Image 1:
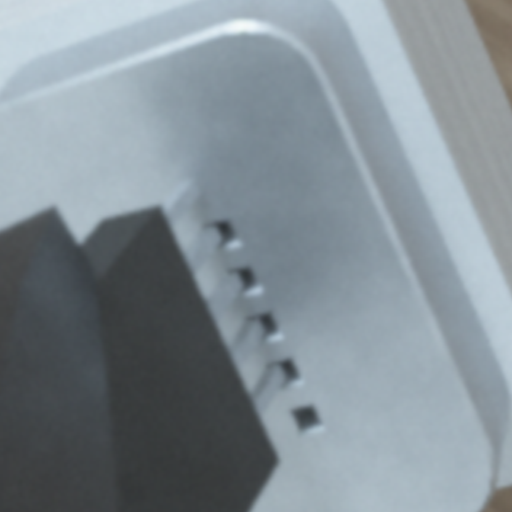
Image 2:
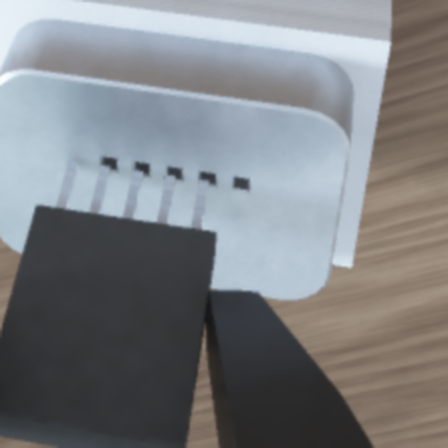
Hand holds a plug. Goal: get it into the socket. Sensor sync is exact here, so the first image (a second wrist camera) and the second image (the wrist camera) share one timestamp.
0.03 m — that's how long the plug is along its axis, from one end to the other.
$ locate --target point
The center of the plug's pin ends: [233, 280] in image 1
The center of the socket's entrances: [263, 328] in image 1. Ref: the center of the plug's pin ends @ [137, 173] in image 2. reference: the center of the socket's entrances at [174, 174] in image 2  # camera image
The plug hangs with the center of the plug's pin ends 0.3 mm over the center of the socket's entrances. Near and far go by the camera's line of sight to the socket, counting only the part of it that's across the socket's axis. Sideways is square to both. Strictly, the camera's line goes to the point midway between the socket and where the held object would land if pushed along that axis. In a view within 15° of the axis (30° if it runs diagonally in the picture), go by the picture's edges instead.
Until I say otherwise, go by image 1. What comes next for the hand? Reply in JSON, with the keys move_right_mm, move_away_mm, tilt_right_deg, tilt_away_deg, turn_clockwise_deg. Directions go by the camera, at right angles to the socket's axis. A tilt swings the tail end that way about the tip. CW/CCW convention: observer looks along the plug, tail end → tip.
{"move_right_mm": 3.1, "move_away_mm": 2.4, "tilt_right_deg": 6, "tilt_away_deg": -7, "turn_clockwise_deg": 0}
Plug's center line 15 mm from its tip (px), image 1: [145, 404]
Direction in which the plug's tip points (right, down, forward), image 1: [0.41, -0.32, 0.85]
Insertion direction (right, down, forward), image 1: [0.28, -0.26, 0.93]
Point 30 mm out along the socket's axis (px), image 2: [121, 405]
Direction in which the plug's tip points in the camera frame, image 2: [0.20, -0.67, 0.72]
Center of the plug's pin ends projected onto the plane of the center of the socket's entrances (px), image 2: [138, 171]
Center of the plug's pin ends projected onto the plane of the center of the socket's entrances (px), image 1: [234, 278]
